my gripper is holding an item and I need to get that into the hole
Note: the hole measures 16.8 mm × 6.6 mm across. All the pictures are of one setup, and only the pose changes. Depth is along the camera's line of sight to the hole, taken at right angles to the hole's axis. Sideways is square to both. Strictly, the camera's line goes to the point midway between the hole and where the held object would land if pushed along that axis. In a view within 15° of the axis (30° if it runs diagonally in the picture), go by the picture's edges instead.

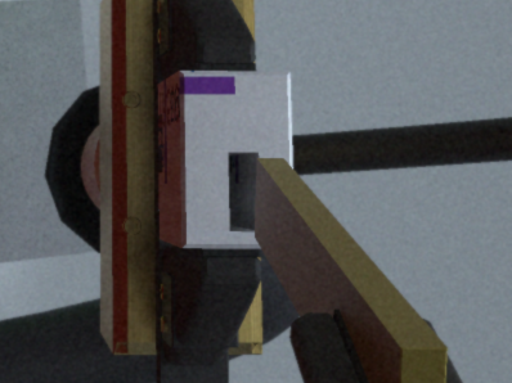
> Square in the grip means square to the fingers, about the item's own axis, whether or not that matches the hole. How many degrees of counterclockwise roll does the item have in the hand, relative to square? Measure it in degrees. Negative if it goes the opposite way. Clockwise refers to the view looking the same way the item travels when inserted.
0
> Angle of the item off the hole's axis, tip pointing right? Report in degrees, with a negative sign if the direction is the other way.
+3
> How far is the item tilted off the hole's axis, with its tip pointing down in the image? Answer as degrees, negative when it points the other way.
-15

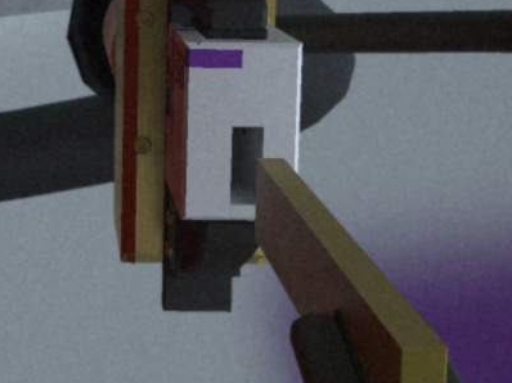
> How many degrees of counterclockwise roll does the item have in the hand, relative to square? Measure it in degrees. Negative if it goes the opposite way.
0
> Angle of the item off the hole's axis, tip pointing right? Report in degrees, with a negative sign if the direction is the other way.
0
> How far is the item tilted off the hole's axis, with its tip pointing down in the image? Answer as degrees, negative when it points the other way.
0

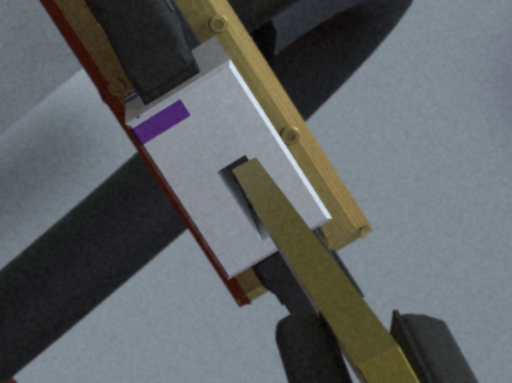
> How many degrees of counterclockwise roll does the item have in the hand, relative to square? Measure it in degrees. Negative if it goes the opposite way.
+30
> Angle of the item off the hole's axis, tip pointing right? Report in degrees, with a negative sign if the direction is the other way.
-3

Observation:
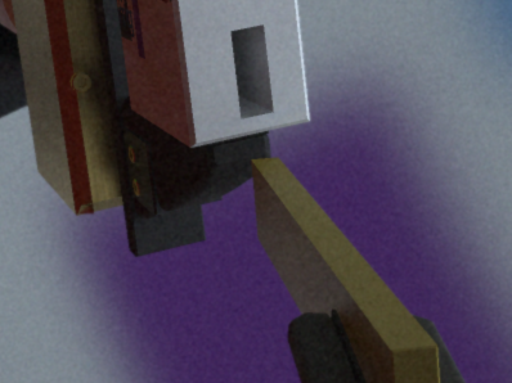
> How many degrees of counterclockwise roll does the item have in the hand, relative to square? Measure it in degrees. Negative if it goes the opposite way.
+6
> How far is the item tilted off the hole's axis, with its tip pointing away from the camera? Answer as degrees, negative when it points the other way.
+14

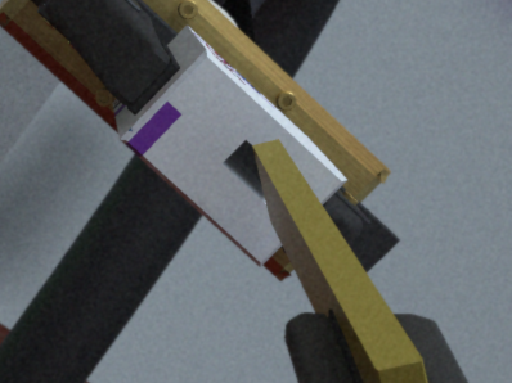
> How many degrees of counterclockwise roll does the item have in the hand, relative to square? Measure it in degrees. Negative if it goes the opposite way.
+15
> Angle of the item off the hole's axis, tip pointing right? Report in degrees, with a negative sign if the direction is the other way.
+1
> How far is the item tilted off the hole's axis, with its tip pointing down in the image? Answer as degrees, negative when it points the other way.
-2

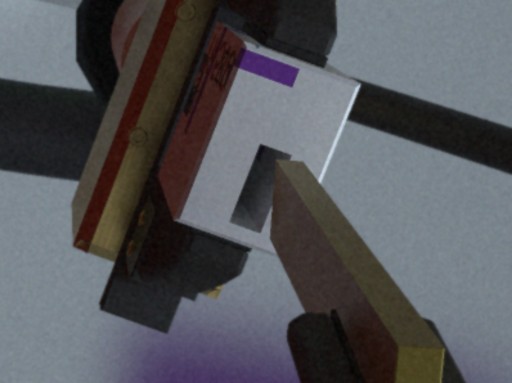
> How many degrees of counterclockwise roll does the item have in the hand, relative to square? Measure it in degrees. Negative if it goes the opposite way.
-3
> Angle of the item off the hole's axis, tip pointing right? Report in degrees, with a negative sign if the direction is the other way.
+3
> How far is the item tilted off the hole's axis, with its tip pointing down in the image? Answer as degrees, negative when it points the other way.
0

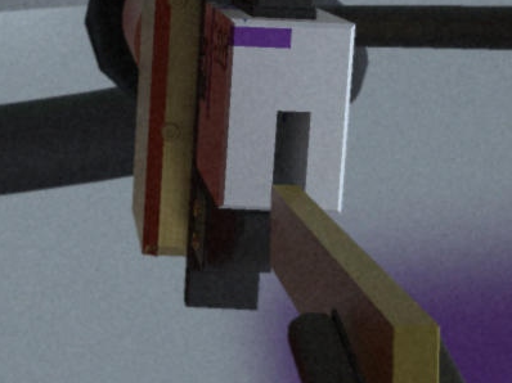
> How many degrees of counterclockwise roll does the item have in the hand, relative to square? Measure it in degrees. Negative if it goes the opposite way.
0
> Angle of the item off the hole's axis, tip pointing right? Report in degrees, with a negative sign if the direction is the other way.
+2
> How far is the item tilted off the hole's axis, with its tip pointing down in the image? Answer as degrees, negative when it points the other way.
+5

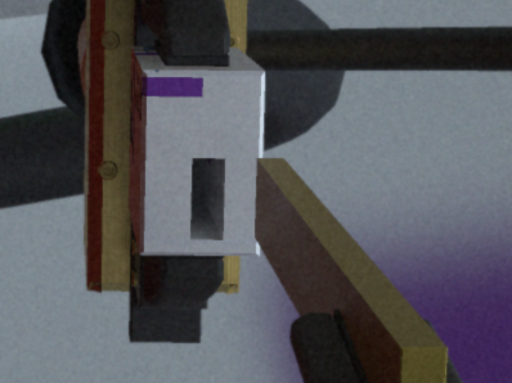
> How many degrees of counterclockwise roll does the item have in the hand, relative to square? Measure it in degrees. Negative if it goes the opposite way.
0
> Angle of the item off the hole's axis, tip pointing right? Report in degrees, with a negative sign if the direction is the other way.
0
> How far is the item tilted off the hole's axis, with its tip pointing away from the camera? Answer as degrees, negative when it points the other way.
0
